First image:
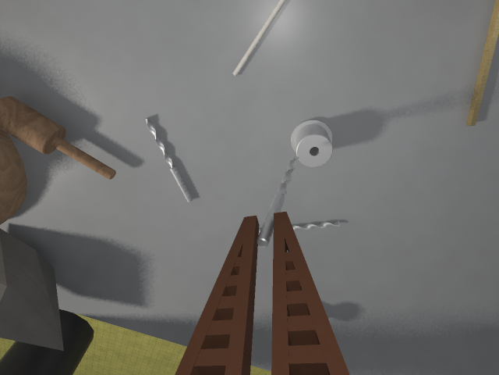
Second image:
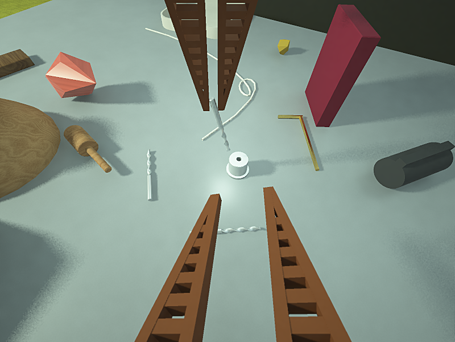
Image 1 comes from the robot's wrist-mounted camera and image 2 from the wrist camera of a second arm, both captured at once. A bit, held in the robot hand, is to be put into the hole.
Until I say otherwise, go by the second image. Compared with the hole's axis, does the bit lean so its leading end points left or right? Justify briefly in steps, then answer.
Leading end at (228, 150)
50 mm back along its center line: (213, 105)
If it were straight, that would be at (231, 102)
The difference has a component of 16.9 px left
At about 1.5 px/mm, that's 16.9 / 1.5 = 11.3 mm
Its tail end leans asin(11.3 / 50) = 13° that way, so its leading end points right
Answer: Right

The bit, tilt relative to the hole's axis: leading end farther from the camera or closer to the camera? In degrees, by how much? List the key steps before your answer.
Leading end at (228, 150)
50 mm back along its center line: (213, 105)
If it were straight, that would be at (231, 102)
The difference has a component of 3.1 px closer to the camera
At about 0.99 px/mm, that's 3.1 / 0.99 = 3.1 mm
Its tail end leans asin(3.1 / 50) = 4° that way, so its leading end points farther from the camera
Answer: Farther, 4 degrees

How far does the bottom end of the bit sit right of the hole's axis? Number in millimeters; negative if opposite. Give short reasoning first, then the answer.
Leading end at (228, 150), hole at (238, 159)
Gap along the axis ≈ 9.6 mm
Pushed straight in, it lands at (227, 157)
Its miss has a component of 11.1 px left
Scale that way ≈ 1.12 px/mm
Offset = 11.1 / 1.12 = 9.9 mm
Answer: -9.9

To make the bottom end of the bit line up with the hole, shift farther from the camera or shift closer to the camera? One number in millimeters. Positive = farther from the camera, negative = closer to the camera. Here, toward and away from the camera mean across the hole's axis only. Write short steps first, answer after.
The second image: leading end at (228, 150), hole at (238, 159)
The first image: leading end at (295, 158), hole at (314, 151)
Let g be the gap along the axis, d the offset away from the second image's camera, and s the offset to the right in the second image
s ≈ -9.9 mm
In the second image it looks 6.2 mm out along the axis: 0.61 g + 0.79 d + 0.03 s = 6.2
In the first image it looks 0.6 mm out along the axis: 0.42 g - 0.86 d + 0.28 s = 0.6
Solving: g = 9.6 mm, d = 0.8 mm
Answer: -0.8
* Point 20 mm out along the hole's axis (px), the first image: (319, 170)
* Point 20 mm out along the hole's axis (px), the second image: (240, 144)
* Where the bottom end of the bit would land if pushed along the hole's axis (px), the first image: (294, 149)

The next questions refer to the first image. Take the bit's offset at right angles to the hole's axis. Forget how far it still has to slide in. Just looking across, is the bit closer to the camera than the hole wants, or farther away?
closer

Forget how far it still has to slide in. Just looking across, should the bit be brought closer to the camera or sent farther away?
farther away

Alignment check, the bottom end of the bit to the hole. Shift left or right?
Right

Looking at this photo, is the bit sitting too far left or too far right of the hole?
It's sitting too far left.
